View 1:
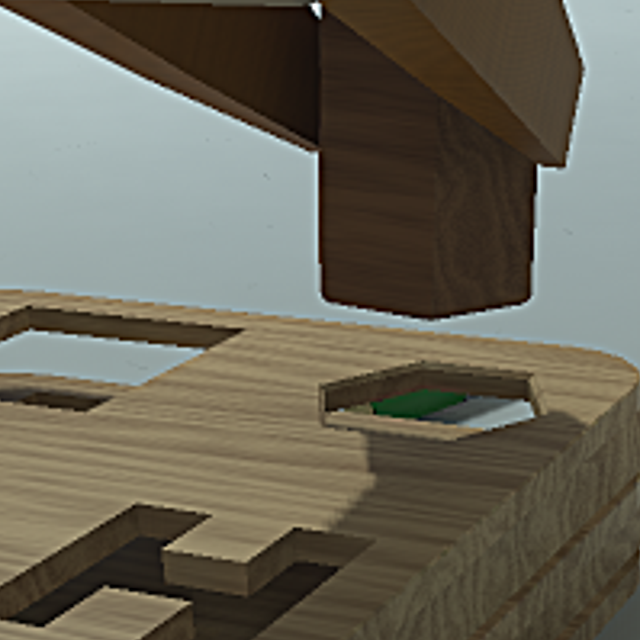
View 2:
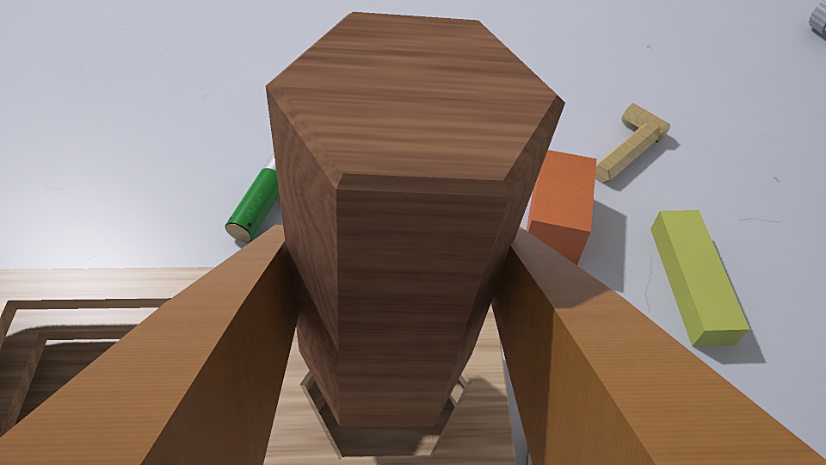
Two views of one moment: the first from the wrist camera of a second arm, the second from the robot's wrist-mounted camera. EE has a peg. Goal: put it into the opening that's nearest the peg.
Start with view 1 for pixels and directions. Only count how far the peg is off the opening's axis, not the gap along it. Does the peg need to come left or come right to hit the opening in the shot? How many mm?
Right, 0.6 mm
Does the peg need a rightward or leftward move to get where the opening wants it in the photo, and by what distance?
Rightward, 0.6 mm
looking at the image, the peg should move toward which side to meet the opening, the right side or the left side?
the right side
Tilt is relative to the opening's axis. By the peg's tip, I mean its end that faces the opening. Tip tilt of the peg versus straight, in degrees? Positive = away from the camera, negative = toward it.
+2°
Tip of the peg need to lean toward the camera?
Yes
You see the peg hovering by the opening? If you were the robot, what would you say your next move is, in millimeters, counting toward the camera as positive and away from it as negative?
-2.0 mm
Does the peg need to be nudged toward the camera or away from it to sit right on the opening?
Away from it
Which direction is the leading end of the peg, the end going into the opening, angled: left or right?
left
